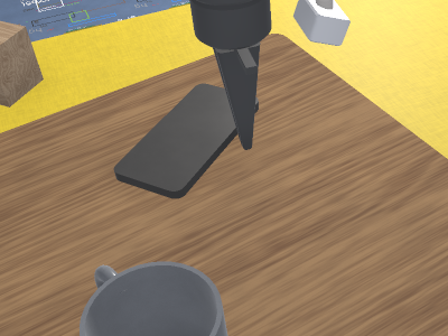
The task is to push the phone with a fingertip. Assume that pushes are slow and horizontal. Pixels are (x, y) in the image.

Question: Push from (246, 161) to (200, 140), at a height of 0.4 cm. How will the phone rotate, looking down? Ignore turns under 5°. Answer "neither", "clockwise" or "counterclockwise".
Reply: neither
